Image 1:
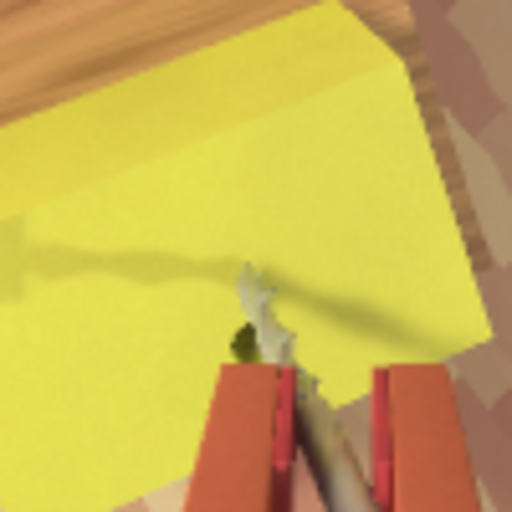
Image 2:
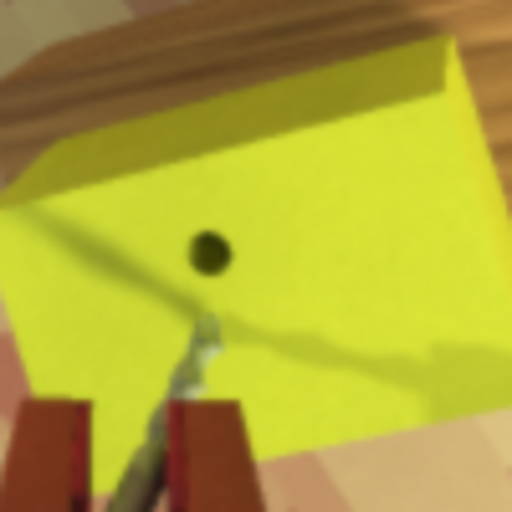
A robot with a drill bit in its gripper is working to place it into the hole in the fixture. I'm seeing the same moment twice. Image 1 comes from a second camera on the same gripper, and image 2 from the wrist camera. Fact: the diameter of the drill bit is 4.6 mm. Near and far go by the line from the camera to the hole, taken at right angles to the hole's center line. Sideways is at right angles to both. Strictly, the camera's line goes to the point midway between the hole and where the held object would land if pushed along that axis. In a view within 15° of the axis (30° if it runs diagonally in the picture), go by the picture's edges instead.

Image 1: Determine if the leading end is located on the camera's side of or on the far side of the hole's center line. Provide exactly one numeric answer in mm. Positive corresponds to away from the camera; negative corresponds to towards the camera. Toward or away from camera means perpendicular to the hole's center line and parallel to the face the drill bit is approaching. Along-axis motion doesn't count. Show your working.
Image 1: leading end at (250, 278), hole at (255, 344)
Image 2: leading end at (213, 329), hole at (209, 254)
Let g be the gap along the axis, d the offset away from image 1's camera, and s the offset to the right in image 1
s ≈ 2.6 mm
In image 1 it looks -7.4 mm out along the axis: 0.45 g + 0.89 d - 0.01 s = -7.4
In image 2 it looks 7.9 mm out along the axis: 0.39 g - 0.61 d + 0.69 s = 7.9
Solving: g = 1.5 mm, d = -9.0 mm
Answer: -9.0
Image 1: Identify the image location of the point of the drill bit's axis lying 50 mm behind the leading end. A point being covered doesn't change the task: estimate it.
(345, 492)
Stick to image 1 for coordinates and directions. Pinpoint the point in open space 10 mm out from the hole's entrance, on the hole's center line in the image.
(270, 380)
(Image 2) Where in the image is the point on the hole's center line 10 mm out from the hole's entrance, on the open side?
(194, 282)
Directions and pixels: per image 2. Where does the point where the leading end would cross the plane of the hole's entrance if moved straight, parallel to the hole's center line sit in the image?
(215, 324)
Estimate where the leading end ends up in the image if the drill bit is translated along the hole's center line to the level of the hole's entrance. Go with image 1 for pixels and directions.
(247, 273)
